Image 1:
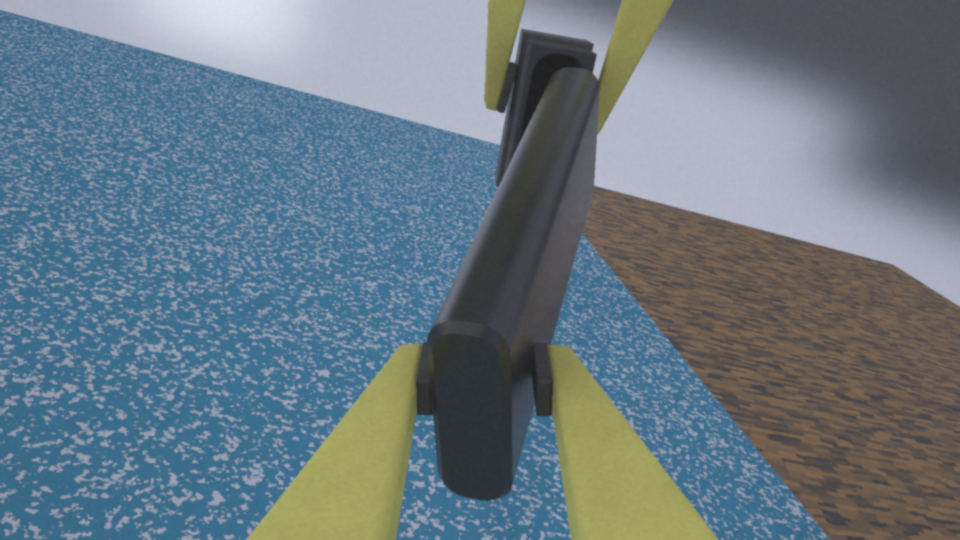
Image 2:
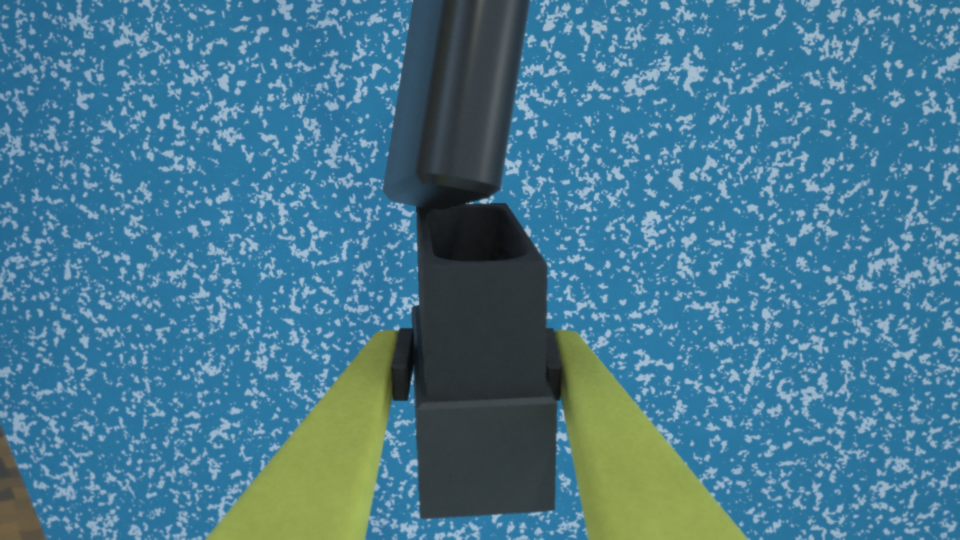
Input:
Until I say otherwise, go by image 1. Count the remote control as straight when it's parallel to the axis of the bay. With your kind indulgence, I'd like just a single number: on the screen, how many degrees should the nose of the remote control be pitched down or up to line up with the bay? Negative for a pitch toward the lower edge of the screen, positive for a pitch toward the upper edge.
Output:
-14.7°

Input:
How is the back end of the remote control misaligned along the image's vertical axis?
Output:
Tilted down

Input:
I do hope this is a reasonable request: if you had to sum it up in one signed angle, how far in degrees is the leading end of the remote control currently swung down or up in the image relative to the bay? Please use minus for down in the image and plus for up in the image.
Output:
+14.7°

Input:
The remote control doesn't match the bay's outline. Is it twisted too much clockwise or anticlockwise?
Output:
anticlockwise

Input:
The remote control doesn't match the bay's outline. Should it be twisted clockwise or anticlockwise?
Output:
clockwise

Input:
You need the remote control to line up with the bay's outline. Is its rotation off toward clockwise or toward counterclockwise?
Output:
It's off toward counterclockwise.

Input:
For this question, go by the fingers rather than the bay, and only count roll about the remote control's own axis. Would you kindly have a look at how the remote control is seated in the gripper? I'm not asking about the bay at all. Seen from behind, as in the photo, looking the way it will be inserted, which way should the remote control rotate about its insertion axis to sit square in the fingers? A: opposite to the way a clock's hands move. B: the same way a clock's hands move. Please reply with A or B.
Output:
B

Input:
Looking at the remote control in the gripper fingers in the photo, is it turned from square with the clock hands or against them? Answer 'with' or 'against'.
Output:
against

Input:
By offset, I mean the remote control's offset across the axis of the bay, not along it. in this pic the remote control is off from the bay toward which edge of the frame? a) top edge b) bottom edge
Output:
b

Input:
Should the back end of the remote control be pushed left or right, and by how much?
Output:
Right, 13.6°

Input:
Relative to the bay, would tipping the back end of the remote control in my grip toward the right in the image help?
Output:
Yes

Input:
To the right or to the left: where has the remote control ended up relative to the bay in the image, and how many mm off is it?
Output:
To the right, 6.0 mm

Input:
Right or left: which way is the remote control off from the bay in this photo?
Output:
It's off to the right.

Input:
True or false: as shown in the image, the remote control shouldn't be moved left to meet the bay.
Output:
False
